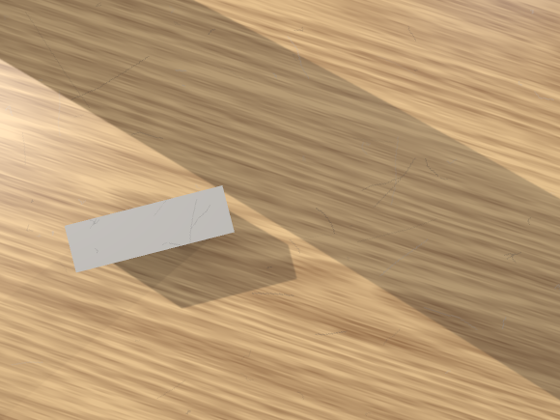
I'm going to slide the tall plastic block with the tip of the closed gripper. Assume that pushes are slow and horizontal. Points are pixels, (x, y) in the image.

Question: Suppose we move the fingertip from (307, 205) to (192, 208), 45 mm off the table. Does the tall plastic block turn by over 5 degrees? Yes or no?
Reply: Yes

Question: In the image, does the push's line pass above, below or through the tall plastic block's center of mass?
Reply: Above it

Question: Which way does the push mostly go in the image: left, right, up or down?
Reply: left
